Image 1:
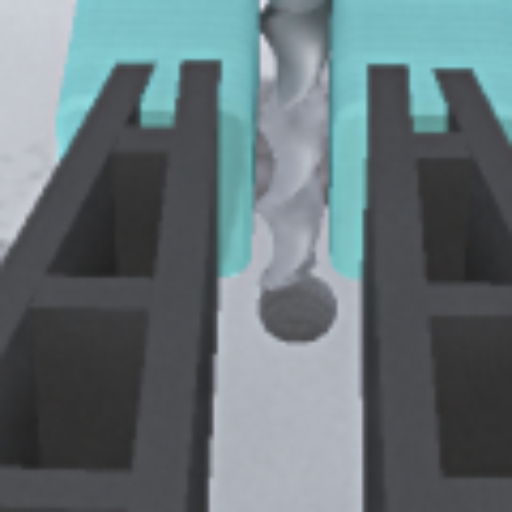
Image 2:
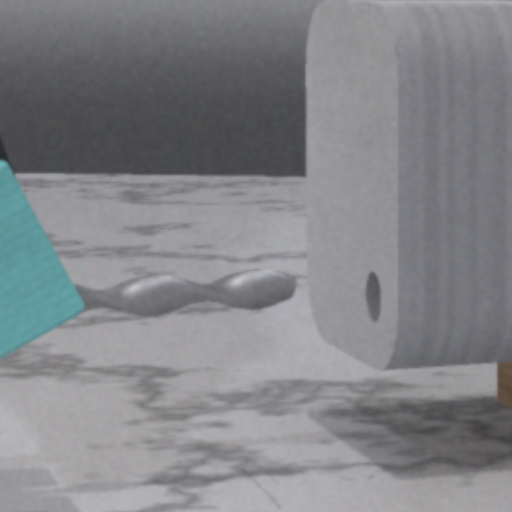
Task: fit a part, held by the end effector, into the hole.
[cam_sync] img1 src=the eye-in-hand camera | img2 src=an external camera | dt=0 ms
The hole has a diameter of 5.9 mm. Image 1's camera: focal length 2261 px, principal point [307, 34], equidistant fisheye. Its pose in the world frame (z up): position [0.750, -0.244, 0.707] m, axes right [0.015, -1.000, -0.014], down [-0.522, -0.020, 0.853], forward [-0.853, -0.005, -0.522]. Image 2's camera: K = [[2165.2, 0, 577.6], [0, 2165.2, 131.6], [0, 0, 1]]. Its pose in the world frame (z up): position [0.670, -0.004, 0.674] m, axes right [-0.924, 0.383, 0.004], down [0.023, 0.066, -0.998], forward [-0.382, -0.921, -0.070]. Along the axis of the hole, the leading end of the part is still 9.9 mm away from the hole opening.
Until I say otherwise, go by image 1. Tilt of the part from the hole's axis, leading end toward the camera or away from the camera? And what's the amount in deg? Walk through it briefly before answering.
If it were straight, the part would be seen about 25° from end-on
It's seen about 26° from end-on
Its rear end leans 26 - 25 = 1° away from the camera, so its leading end points toward the camera
Final answer: Toward, 1°

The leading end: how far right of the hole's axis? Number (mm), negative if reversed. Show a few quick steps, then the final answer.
Leading end at [287, 271], hole at [297, 307]
Gap along the axis ≈ 9.9 mm
Pushed straight in, it lands at [286, 328]
Its miss has a component of 10.2 px left
Scale that way ≈ 13.48 px/mm
Offset = 10.2 / 13.48 = 0.8 mm
Final answer: -0.8

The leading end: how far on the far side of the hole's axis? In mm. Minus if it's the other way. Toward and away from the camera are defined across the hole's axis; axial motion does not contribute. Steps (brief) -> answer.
Image 1: leading end at [287, 271], hole at [297, 307]
Image 2: leading end at [291, 287], hole at [373, 296]
Let g be the gap along the axis, d the offset away from image 1's camera, and s the offset to the right in image 1
s ≈ -0.8 mm
In image 1 it looks 2.6 mm out along the axis: 0.42 g + 0.91 d = 2.6
In image 2 it looks 9.2 mm out along the axis: 0.96 g + 0.05 d + 0.29 s = 9.2
Solving: g = 9.9 mm, d = -1.7 mm
Final answer: -1.7

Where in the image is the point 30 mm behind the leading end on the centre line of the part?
[293, 47]

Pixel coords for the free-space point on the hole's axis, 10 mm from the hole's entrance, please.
[299, 248]

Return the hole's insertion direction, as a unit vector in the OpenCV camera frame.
[-0.01, 0.52, 0.85]

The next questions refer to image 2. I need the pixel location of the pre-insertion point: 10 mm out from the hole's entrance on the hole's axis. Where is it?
[289, 301]

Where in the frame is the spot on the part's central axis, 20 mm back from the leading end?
[115, 297]

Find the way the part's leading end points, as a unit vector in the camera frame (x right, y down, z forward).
[0.93, -0.03, 0.38]

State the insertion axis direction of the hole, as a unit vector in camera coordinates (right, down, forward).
[0.92, -0.02, 0.38]

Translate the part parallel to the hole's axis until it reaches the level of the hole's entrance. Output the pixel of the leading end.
[375, 283]

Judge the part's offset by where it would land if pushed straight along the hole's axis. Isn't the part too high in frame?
Yes

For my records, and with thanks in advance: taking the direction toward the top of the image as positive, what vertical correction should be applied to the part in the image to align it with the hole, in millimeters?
-1.6 mm
